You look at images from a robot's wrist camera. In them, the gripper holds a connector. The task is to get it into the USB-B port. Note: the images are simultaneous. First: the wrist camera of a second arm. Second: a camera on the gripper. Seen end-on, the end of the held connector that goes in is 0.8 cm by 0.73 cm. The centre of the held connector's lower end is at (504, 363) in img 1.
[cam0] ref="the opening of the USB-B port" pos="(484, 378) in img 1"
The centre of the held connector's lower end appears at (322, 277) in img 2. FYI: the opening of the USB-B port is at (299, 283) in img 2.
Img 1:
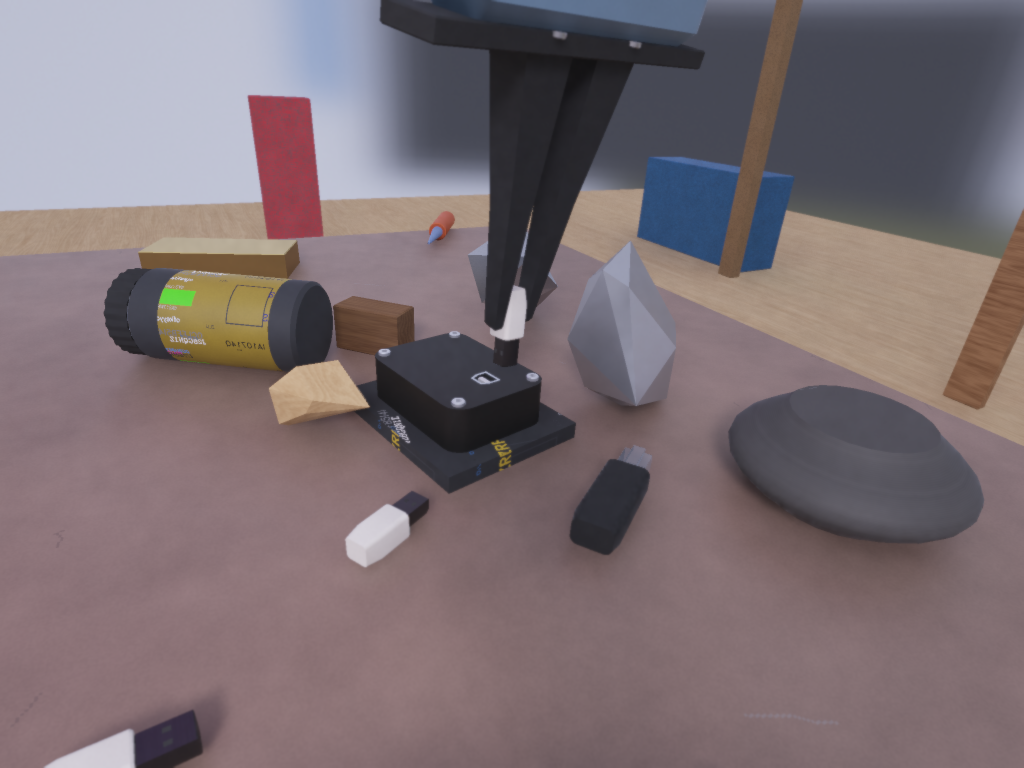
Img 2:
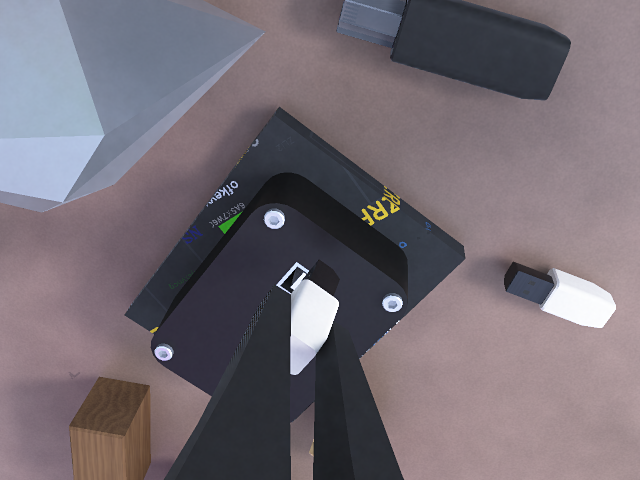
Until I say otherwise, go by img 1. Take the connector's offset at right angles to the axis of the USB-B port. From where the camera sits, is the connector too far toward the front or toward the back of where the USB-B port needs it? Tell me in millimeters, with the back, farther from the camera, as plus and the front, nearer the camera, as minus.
-9.7 mm
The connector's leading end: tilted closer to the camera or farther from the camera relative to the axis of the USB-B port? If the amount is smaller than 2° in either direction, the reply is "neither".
closer
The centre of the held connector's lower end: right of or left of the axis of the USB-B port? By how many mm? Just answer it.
right, 8.0 mm
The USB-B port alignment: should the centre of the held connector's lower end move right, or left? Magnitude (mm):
left, 8.0 mm
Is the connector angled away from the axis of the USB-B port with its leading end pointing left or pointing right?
left
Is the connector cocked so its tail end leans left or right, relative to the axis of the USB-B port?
right
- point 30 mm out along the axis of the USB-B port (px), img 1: (486, 313)
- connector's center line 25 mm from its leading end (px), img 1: (509, 304)
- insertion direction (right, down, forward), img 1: [-0.05, 0.89, 0.45]
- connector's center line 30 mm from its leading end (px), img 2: (292, 348)
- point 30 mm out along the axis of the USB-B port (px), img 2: (281, 351)
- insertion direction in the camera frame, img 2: [0.12, -0.48, 0.87]
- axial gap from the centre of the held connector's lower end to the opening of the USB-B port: 12.0 mm
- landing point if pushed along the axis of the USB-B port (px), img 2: (327, 253)
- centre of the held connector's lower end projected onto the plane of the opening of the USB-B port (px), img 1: (502, 389)
